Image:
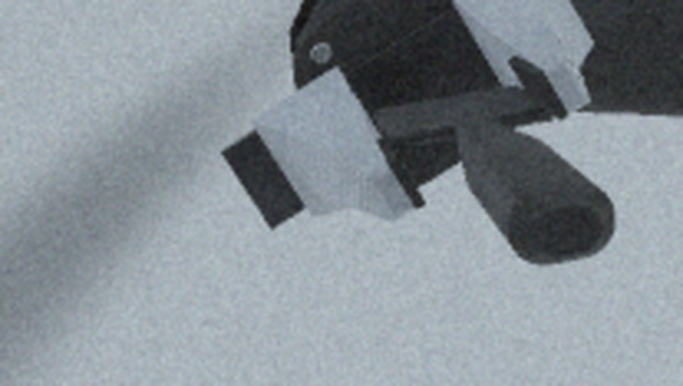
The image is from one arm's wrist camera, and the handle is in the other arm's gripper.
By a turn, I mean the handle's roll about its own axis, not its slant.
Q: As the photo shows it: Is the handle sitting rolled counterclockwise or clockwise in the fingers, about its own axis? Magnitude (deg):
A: Clockwise, 22 degrees
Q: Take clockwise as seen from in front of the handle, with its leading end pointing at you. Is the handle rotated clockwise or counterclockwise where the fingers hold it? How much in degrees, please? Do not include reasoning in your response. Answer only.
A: Clockwise, 22 degrees
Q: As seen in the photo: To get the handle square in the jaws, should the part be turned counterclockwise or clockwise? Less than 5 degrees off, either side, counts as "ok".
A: Counterclockwise
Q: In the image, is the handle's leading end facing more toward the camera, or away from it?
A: Toward
